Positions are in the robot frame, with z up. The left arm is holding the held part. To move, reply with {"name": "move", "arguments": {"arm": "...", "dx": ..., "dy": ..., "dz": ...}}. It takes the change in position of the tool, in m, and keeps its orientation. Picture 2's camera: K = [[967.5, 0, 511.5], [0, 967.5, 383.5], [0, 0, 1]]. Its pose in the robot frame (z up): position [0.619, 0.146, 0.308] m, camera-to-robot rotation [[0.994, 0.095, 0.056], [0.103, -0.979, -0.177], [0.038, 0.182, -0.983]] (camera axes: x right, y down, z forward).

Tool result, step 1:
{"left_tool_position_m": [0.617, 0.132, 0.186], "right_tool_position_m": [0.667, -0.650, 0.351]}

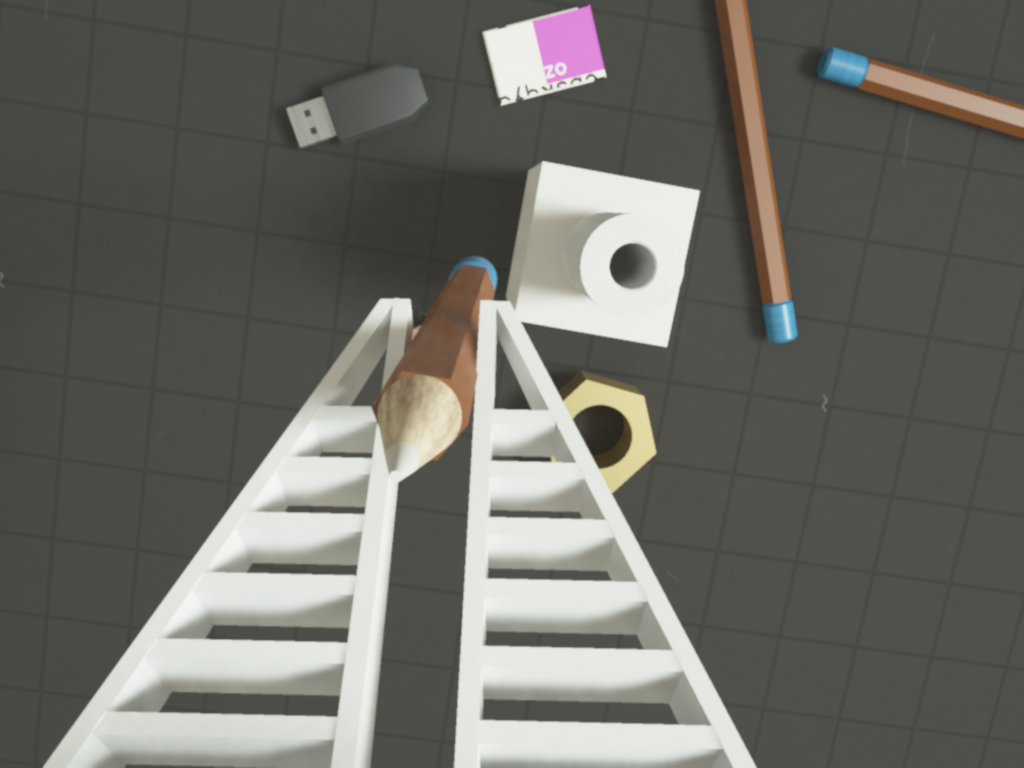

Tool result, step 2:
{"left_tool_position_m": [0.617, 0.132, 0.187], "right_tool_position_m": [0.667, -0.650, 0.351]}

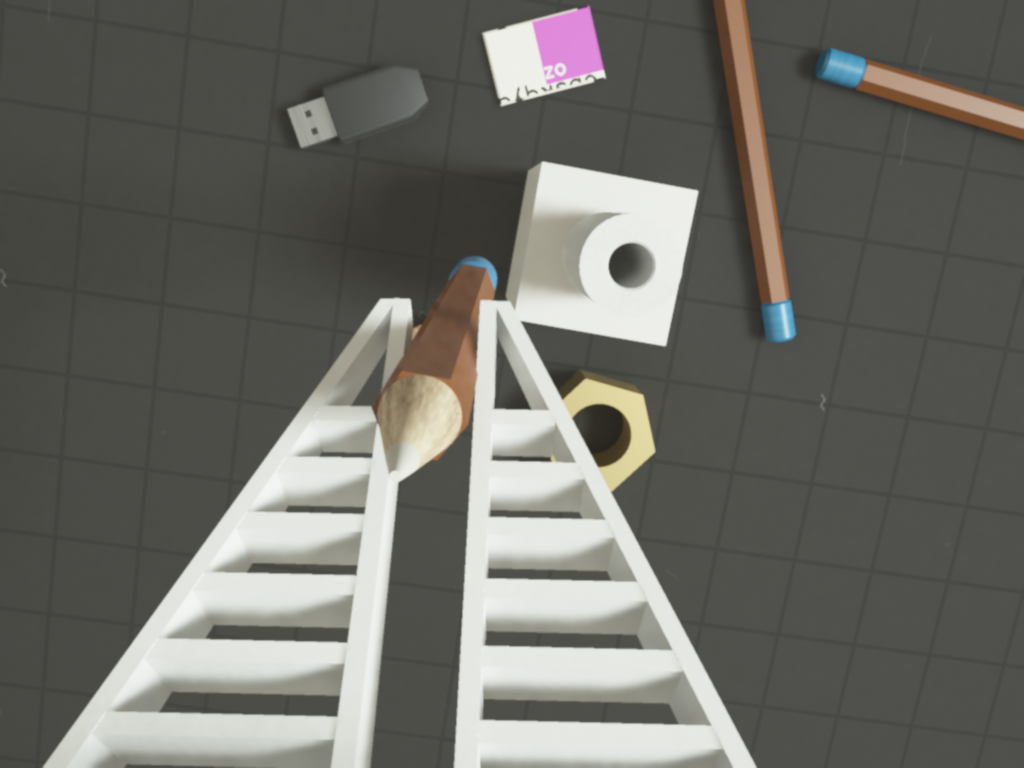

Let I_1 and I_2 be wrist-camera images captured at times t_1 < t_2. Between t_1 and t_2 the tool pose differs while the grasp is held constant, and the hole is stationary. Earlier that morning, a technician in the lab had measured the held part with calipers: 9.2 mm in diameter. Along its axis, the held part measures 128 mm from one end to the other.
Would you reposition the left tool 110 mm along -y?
{"name": "move", "arguments": {"arm": "left", "dx": 0.000, "dy": -0.110, "dz": 0.000}}
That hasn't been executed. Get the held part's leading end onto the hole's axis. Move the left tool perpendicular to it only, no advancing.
{"name": "move", "arguments": {"arm": "left", "dx": 0.032, "dy": 0.006, "dz": 0.000}}
